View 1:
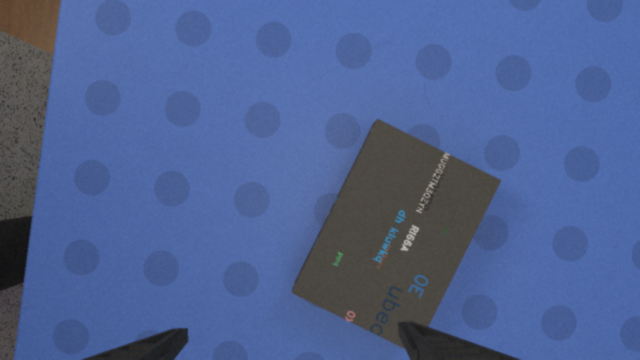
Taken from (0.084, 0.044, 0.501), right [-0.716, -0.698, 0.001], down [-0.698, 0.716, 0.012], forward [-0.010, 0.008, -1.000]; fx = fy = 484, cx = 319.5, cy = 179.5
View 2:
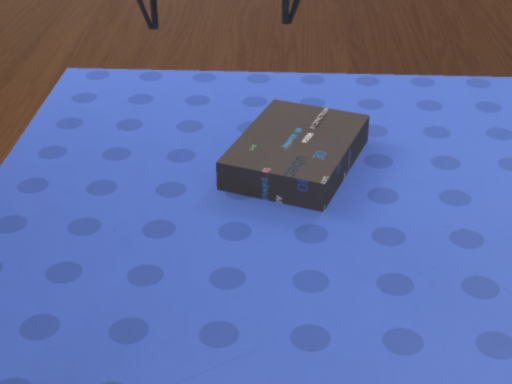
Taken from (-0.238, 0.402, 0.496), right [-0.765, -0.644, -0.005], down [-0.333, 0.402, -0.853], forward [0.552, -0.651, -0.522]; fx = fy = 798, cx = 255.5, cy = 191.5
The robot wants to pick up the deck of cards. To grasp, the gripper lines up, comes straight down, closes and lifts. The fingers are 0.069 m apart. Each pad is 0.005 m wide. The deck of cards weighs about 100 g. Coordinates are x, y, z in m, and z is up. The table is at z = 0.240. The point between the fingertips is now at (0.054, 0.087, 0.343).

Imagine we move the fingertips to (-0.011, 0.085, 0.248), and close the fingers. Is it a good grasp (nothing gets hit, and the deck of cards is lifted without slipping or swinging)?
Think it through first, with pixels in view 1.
Open fingertips: (327, 358) and (459, 355)
Their height above the table: 0.008 m
Way in: clear.
Between the pads: nothing. They close 0.003 m to the side of it.
Answer: No.
